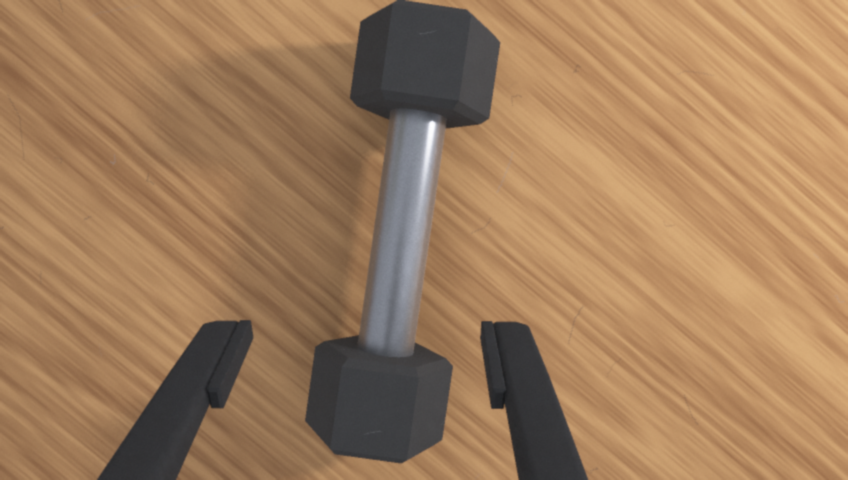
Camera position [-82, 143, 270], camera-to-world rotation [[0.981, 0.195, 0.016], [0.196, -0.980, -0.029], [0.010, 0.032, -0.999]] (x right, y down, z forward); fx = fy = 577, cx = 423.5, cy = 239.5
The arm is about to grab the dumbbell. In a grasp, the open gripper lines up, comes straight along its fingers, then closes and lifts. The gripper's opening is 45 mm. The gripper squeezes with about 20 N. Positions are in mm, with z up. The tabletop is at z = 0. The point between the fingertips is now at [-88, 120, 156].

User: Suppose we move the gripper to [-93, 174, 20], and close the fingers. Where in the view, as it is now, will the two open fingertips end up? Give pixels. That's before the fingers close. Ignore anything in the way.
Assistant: [355, 144] and [459, 145]

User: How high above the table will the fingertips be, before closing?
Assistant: 20 mm

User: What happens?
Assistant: It swings in the fingers, since they grip too far from its center of mass.

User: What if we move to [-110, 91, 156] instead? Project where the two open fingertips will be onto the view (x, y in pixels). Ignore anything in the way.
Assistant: [114, 446] and [341, 447]
